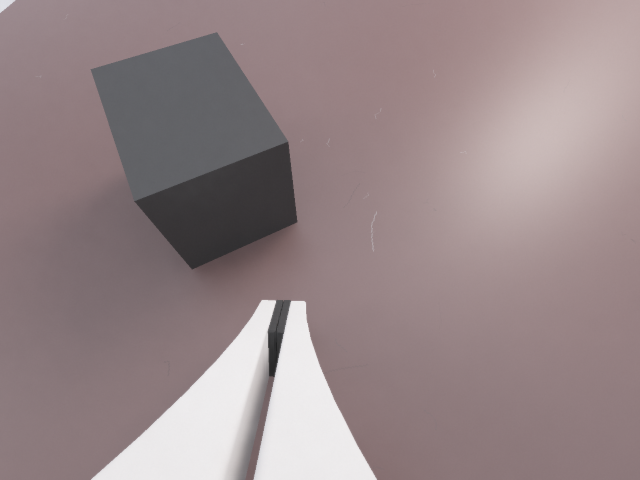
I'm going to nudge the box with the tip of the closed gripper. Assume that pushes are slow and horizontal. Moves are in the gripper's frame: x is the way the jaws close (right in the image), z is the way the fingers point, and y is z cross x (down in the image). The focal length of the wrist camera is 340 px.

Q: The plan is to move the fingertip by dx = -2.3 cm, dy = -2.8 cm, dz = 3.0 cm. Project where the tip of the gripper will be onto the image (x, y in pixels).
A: (232, 215)

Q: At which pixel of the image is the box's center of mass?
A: (204, 153)

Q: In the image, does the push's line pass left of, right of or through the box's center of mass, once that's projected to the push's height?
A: Through it

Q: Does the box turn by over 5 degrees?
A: No
